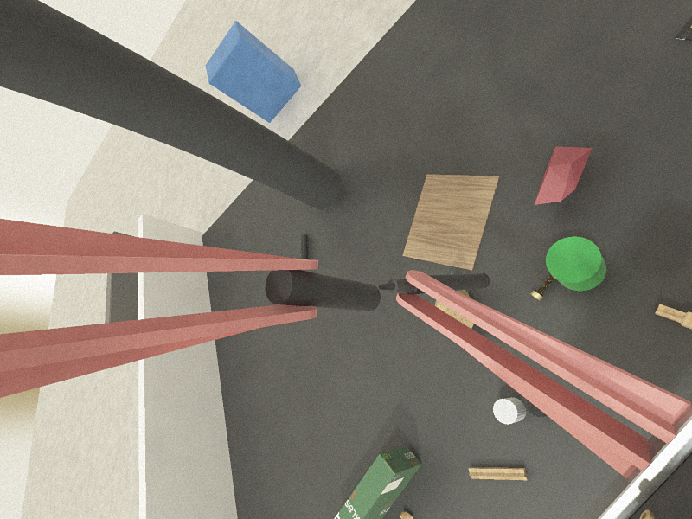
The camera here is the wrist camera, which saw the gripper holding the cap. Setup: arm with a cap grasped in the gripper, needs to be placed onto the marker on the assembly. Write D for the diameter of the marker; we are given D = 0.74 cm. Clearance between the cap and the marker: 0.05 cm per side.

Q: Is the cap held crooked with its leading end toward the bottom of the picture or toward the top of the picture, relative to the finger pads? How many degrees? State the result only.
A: down, 9 deg
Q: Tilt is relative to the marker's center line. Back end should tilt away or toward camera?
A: away
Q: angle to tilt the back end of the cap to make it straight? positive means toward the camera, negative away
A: -14°
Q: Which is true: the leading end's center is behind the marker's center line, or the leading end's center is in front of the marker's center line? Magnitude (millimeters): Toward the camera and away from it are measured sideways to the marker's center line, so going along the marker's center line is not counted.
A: behind, 0.7 mm
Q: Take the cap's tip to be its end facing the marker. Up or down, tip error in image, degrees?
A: Down 7°
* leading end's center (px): (368, 297)
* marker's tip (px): (380, 287)
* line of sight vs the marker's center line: 43 deg
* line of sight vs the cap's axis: 32 deg
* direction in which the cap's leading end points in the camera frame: [0.57, 0.16, 0.80]
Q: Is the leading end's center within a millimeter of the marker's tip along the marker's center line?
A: no
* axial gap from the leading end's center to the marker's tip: 7.2 mm
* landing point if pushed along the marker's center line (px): (380, 296)
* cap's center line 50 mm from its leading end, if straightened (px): (266, 306)
